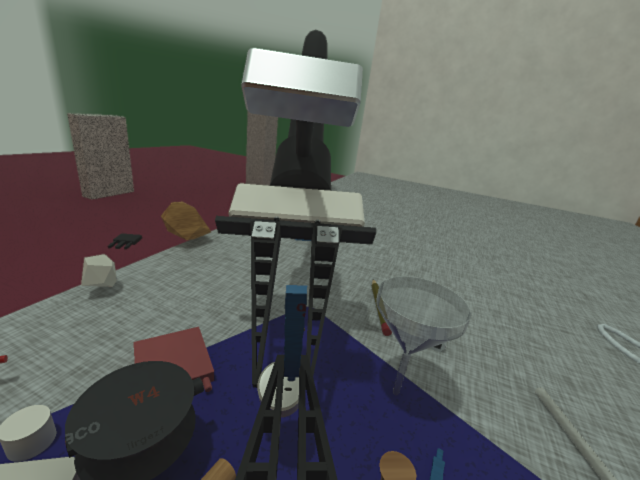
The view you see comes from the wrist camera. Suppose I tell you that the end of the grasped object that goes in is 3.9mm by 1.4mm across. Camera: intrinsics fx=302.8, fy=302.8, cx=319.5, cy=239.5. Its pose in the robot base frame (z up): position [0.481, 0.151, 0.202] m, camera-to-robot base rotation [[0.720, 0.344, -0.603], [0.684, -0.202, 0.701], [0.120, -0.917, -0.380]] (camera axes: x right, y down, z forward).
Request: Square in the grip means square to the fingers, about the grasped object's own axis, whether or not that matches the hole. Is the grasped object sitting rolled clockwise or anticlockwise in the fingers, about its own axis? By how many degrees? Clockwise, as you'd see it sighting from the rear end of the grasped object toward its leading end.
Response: Unclear from this view: probably between 21° clockwise and 12° anticlockwise. I'd look again from closer, or from another side.
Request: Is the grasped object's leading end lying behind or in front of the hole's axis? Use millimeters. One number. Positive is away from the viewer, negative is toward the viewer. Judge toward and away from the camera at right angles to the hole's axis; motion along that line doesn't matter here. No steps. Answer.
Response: -3.1
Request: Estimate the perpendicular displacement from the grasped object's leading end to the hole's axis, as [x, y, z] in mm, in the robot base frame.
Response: [-3.0, 0.9, 1.2]
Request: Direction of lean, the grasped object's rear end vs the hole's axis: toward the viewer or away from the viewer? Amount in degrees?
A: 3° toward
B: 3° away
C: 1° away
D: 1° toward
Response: B
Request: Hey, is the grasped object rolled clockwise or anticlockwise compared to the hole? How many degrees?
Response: Can't tell exactly from this view: probably between 17° clockwise and 16° anticlockwise. I'd look again from closer, or from another side.
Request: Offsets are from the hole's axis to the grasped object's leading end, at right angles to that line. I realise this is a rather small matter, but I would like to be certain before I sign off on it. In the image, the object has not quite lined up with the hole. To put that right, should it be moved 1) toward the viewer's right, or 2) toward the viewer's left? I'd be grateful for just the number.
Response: 2
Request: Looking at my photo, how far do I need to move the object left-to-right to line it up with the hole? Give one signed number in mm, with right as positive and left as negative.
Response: -1.4 mm
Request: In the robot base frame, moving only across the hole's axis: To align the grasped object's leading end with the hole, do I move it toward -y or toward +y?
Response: +y
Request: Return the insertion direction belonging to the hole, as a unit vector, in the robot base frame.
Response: [-0.28, 0.32, -0.90]
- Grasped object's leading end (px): [291, 380]
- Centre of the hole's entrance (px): [288, 389]
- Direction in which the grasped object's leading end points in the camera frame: [-0.09, 0.70, 0.71]
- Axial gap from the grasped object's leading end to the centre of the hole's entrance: 25.5 mm
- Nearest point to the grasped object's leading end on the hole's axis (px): [288, 373]
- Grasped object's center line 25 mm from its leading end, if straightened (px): [292, 360]
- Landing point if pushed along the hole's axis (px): [290, 395]
